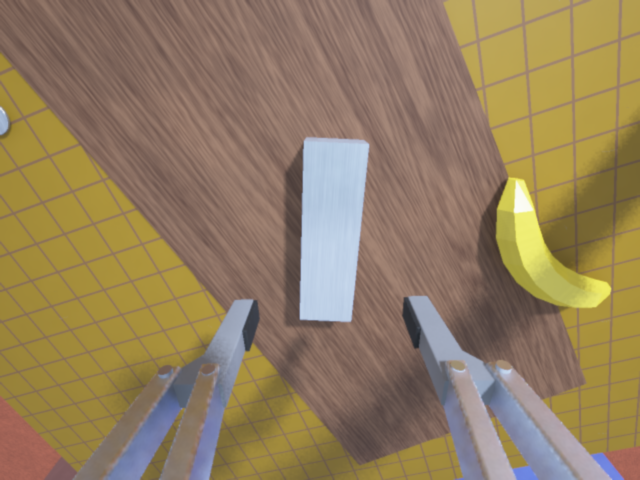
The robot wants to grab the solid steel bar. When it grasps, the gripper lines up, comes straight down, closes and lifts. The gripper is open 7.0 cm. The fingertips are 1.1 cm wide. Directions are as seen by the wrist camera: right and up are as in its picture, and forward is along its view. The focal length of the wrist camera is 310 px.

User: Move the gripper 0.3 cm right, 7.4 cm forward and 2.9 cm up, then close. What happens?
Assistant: The fingers miss it, and close on air.

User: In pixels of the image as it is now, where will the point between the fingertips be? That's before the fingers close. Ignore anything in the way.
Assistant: (330, 245)

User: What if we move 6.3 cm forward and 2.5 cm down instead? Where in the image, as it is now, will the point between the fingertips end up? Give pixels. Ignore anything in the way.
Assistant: (327, 323)

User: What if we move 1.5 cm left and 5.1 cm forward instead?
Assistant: (304, 290)

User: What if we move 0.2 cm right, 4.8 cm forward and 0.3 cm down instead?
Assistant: (330, 296)

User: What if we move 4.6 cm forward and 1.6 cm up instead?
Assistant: (327, 266)

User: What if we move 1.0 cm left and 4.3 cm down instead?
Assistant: (309, 395)

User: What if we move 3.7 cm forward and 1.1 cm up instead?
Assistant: (328, 276)

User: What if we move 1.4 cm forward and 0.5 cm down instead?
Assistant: (329, 311)

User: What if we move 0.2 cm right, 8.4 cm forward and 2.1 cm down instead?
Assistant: (328, 311)
